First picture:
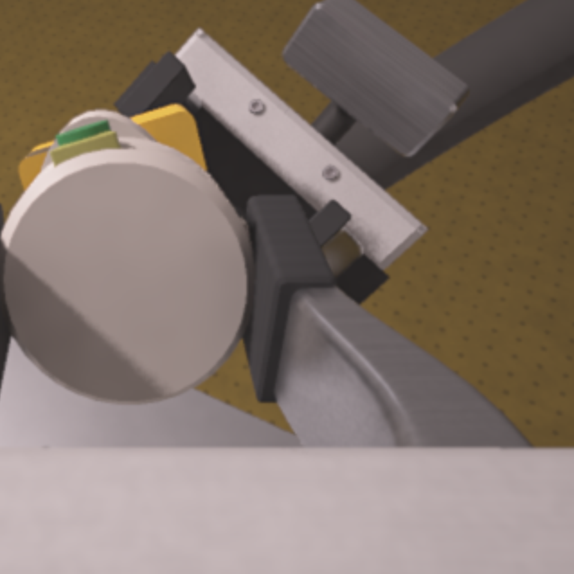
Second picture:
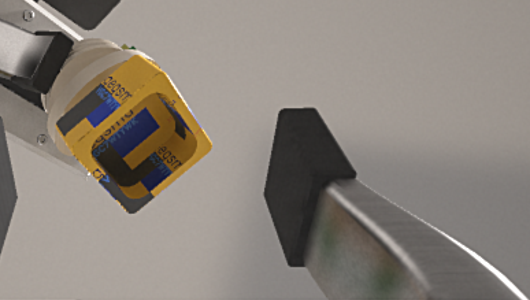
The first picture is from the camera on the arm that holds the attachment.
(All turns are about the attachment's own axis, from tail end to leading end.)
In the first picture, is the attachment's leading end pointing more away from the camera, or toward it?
away
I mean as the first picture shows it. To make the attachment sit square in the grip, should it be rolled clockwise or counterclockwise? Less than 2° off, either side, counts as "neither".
clockwise
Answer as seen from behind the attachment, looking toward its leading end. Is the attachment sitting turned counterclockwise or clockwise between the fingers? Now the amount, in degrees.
counterclockwise, 15°
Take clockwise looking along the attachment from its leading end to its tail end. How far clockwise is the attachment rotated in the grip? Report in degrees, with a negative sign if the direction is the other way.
15
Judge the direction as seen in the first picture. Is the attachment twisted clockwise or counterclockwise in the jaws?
counterclockwise
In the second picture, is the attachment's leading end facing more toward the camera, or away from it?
toward
